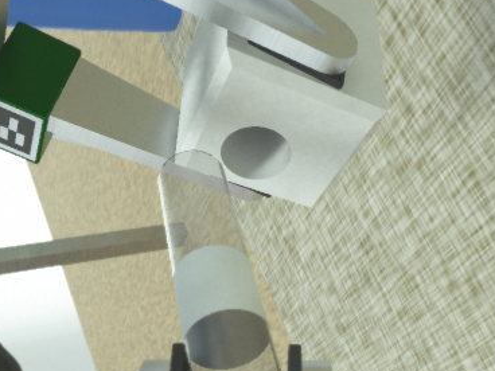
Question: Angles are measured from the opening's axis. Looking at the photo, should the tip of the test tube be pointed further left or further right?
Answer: It should be pointed further right.
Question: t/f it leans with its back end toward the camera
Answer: true
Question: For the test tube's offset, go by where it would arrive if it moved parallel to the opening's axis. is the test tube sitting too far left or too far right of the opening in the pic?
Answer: too far left
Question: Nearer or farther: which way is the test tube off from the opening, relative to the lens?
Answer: Nearer
